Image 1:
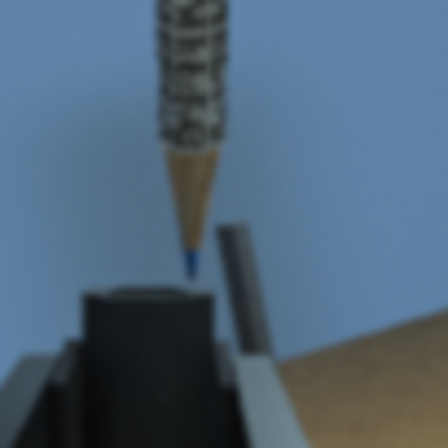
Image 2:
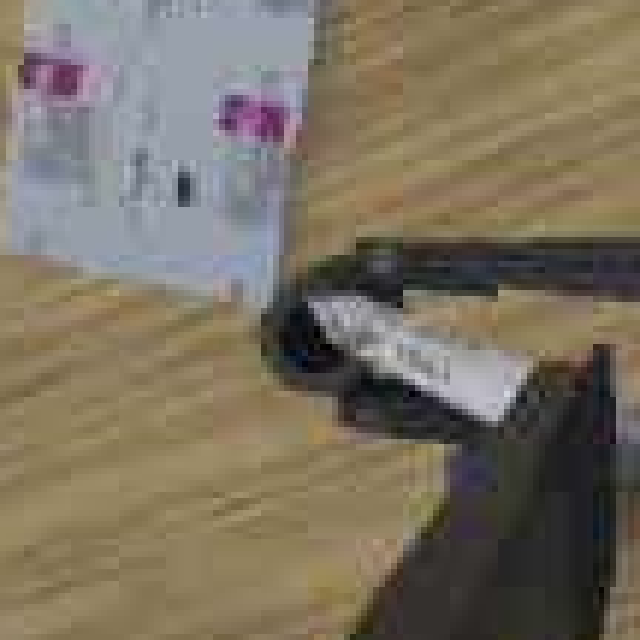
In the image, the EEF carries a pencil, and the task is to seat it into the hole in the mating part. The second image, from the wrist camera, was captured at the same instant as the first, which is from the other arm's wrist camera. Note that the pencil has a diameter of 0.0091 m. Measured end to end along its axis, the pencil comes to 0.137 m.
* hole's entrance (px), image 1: (148, 291)
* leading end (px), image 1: (191, 278)
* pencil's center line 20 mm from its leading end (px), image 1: (191, 148)
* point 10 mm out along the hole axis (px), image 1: (148, 219)
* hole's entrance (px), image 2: (314, 338)
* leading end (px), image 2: (310, 302)
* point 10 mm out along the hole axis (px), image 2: (304, 345)
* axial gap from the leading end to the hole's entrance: 2 mm
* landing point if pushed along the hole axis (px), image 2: (312, 301)
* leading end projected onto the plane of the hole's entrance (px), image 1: (191, 290)
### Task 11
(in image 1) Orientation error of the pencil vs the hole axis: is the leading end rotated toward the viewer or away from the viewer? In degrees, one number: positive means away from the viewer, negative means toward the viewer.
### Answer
+26
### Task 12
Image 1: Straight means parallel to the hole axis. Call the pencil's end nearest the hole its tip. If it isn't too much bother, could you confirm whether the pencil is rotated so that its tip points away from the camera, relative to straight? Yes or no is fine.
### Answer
Yes
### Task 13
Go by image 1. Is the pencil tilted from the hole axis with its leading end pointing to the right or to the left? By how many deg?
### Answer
0 deg
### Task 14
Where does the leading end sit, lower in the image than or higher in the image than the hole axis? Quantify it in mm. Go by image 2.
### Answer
higher, 6 mm
